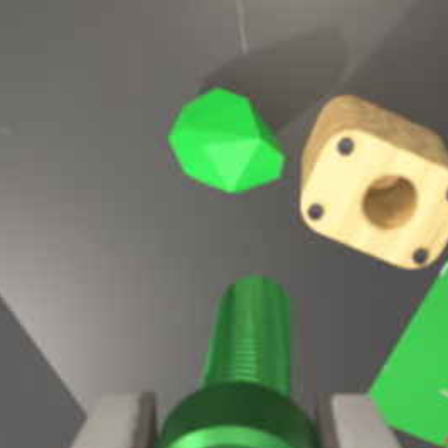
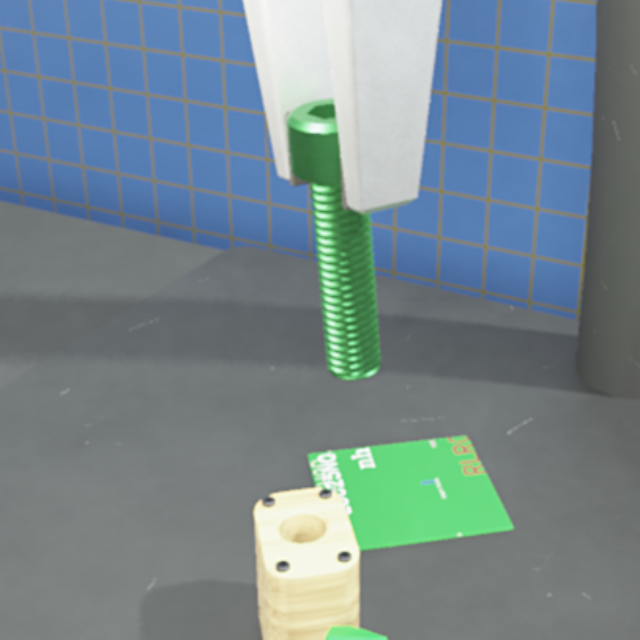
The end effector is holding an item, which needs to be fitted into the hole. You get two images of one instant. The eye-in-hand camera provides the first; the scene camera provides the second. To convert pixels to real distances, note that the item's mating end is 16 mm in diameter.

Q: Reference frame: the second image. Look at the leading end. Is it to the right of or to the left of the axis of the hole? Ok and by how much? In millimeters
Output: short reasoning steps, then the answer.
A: Leading end at (354, 367), hole at (302, 526)
Gap along the axis ≈ 82.4 mm
Pushed straight in, it lands at (353, 587)
Its miss has a component of 50.6 px right
Scale that way ≈ 2.98 px/mm
Offset = 50.6 / 2.98 = 17.0 mm
So: right, 17.0 mm
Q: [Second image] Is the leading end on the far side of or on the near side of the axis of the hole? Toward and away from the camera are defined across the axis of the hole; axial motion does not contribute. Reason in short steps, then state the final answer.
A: The second image: leading end at (354, 367), hole at (302, 526)
The first image: leading end at (255, 309), hole at (391, 204)
Let g be the gap along the axis, d the offset away from the second image's camera, and s the offset to the right in the second image
s ≈ 17.0 mm
In the second image it looks 44.4 mm out along the axis: 0.79 g + 0.62 d - 0.02 s = 44.4
In the first image it looks -33.4 mm across the axis (right is positive): 0.62 d - 0.78 s = -33.4
Solving: g = 82.1 mm, d = -32.5 mm
So: near side
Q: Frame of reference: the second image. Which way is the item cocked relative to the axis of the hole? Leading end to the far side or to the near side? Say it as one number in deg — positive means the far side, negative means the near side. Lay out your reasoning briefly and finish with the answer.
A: Leading end at (354, 367)
50 mm back along its center line: (341, 210)
If it were straight, that would be at (354, 208)
The difference has a component of 2.0 px to the near side
At about 1.35 px/mm, that's 2.0 / 1.35 = 1.5 mm
Its rear end leans asin(1.5 / 50) = 2° that way, so its leading end points to the far side
So: +2
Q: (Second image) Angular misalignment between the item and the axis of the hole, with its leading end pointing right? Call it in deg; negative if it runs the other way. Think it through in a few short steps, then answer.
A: Leading end at (354, 367)
50 mm back along its center line: (341, 210)
If it were straight, that would be at (354, 208)
The difference has a component of 13.2 px left
At about 3.69 px/mm, that's 13.2 / 3.69 = 3.6 mm
Its rear end leans asin(3.6 / 50) = 4° that way, so its leading end points right
So: +4
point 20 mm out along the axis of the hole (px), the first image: (397, 226)
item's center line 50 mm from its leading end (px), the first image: (243, 415)
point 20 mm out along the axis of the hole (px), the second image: (301, 478)
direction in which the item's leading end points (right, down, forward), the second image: [0.04, 0.89, 0.45]
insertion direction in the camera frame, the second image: [-0.03, 0.91, 0.41]
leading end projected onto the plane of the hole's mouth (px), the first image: (270, 193)
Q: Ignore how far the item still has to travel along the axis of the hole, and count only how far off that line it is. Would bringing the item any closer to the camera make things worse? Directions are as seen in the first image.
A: Yes
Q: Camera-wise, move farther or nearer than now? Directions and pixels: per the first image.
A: Farther
